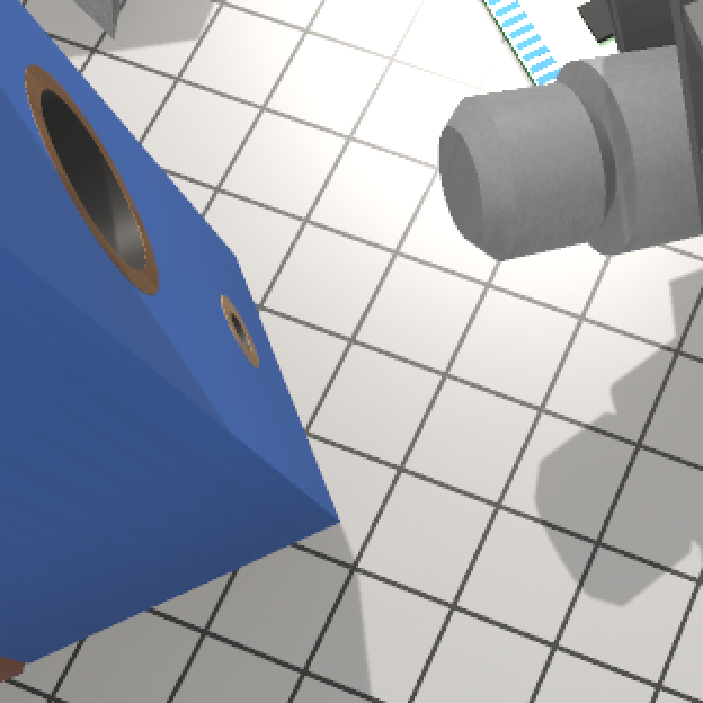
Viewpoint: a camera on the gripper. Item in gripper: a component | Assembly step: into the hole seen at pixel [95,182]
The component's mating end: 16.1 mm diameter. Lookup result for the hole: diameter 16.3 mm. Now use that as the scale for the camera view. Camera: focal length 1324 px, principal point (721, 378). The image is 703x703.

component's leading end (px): (459, 184)
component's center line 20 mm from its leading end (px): (643, 149)
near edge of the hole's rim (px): (71, 185)
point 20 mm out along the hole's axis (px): (321, 90)
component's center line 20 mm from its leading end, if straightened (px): (648, 104)
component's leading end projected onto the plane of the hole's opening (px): (186, 300)

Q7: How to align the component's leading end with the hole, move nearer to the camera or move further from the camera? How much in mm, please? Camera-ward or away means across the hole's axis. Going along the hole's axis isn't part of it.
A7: nearer, 11 mm

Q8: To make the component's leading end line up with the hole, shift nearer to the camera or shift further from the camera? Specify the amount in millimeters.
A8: nearer, 11 mm

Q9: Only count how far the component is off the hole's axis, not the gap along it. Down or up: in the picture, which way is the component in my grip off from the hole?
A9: down

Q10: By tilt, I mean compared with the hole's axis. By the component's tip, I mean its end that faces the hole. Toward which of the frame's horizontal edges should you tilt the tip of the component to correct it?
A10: Toward the bottom edge

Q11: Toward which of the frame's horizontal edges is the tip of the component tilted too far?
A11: Toward the top edge

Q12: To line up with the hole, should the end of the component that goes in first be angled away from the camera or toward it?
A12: away

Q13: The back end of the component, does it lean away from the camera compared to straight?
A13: Yes
